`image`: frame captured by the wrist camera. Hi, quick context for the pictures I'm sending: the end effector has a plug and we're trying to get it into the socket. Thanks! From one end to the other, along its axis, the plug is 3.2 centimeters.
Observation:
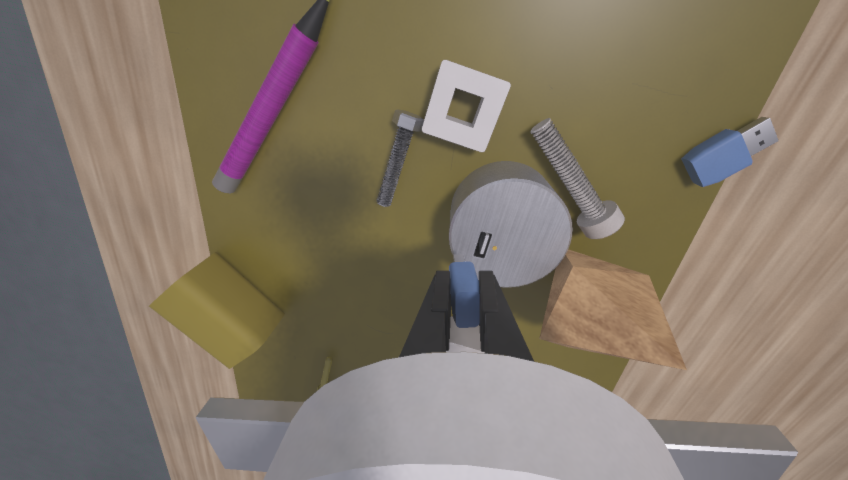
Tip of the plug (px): (458, 266)
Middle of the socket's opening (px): (482, 245)
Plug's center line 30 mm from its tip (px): (467, 307)
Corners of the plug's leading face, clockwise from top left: (453, 254), (463, 253), (463, 278), (453, 278)
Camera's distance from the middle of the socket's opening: 15.2 cm
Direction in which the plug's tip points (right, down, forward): [0.00, -0.41, 0.91]
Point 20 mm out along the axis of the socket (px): (485, 268)
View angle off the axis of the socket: 27 deg
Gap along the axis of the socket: 9 mm
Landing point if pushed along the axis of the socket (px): (458, 256)

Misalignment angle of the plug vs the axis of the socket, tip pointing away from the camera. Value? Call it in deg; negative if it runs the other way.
1

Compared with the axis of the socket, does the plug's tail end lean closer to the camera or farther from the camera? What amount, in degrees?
Closer, 1 deg

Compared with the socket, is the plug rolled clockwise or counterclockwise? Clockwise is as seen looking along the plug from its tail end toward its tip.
Counterclockwise

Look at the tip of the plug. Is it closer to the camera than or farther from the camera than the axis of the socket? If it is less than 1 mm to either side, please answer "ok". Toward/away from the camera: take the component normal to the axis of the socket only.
Farther

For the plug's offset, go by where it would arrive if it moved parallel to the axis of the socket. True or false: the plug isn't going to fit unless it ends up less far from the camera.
True
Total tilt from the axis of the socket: 6 deg
